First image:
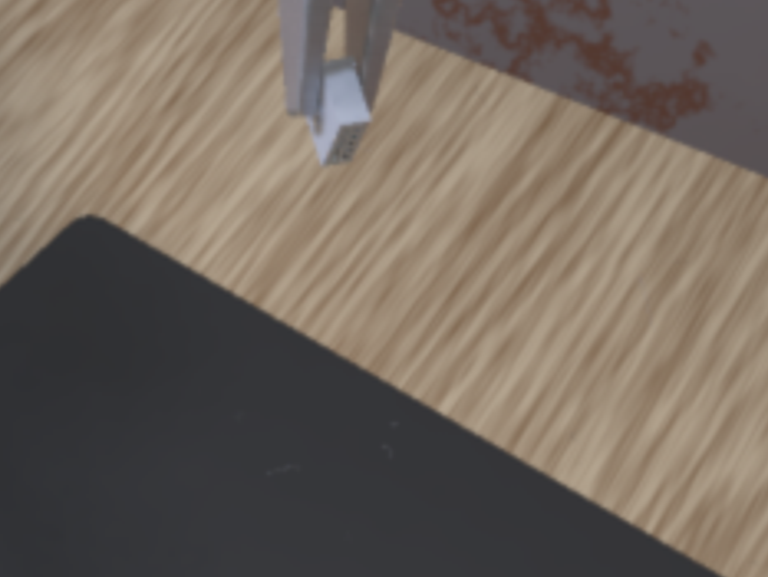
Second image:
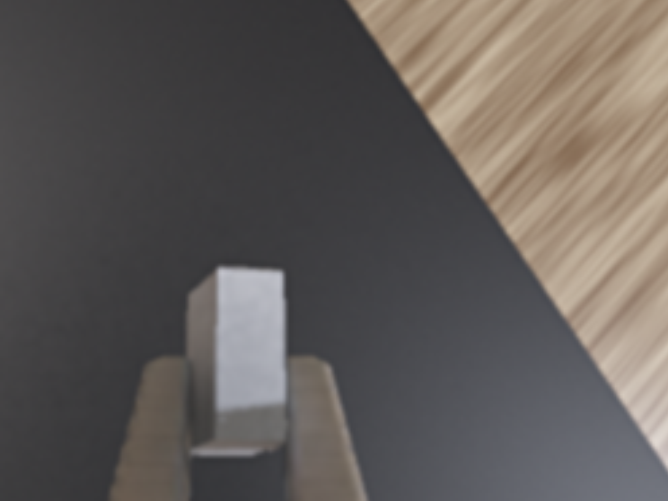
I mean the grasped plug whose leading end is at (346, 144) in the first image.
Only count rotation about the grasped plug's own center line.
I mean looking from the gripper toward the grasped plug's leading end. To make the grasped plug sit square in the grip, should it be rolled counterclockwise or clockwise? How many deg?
14° counterclockwise

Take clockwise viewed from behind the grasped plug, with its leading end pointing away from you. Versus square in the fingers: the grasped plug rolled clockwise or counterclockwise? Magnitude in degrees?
14° clockwise
